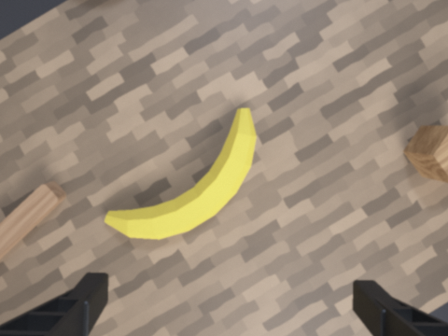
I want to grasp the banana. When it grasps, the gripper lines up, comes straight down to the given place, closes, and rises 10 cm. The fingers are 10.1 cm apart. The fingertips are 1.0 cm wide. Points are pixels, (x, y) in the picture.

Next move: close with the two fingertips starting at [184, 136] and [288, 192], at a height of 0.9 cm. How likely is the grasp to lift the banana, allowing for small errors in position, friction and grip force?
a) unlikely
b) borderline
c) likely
c
